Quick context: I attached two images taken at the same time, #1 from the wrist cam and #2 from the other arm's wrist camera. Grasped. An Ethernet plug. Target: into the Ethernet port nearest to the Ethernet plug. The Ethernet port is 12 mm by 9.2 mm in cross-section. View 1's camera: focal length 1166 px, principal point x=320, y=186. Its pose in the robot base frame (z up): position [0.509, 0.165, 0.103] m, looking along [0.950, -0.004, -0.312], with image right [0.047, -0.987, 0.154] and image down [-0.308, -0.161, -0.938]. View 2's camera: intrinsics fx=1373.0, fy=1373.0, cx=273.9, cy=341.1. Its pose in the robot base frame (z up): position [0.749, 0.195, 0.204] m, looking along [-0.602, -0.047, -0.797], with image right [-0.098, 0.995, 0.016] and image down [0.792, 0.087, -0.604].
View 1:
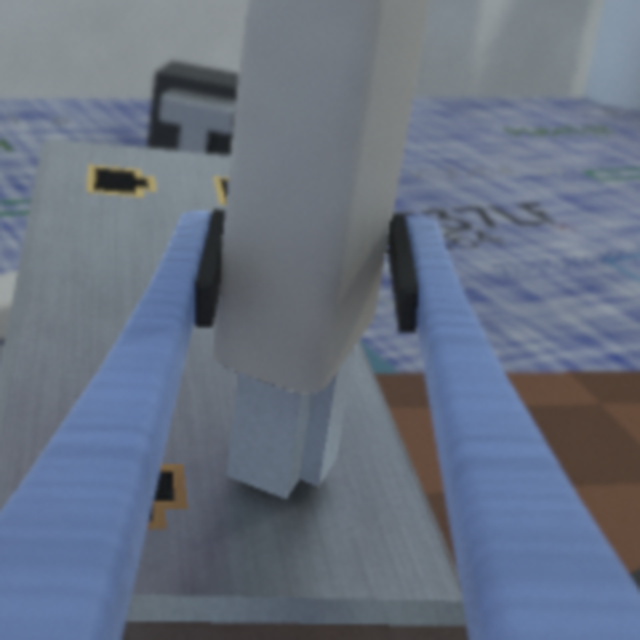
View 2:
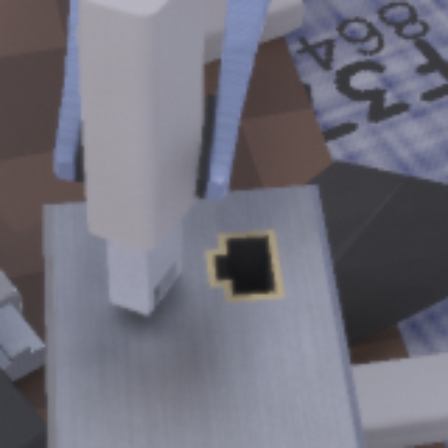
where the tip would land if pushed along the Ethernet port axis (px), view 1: x=277, y=468
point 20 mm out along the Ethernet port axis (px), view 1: x=137, y=300
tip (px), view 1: x=279, y=455
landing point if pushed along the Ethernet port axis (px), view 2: x=147, y=293
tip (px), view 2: x=146, y=287

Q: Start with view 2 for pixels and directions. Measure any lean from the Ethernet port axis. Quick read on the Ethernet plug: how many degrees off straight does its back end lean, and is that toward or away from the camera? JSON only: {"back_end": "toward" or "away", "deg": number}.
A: {"back_end": "away", "deg": 8.7}

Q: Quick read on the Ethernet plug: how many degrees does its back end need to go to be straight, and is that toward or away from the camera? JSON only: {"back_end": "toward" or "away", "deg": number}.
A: {"back_end": "toward", "deg": 8.7}
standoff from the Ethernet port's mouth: 1.5 mm

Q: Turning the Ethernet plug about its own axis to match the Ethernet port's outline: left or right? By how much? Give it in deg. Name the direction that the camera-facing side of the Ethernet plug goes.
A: right, 30.7 deg

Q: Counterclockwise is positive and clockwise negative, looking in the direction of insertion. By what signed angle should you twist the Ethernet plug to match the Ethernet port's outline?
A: +30.7°
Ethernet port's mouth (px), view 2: x=250, y=265
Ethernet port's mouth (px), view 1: x=115, y=484
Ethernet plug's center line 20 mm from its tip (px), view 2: x=145, y=185

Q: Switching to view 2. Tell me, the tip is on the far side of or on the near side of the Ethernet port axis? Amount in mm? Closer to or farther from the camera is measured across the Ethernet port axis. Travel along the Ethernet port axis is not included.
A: near side, 4.9 mm

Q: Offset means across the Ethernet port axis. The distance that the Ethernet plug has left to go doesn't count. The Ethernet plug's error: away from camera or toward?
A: Toward the camera.
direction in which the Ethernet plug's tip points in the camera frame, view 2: [-0.05, 0.72, 0.69]

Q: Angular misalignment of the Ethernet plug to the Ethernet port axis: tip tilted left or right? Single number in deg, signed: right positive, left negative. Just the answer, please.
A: -2.7

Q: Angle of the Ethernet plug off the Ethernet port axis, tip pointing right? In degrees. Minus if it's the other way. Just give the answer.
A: -2.7
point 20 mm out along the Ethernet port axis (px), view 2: x=250, y=178
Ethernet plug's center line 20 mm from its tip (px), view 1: x=301, y=295
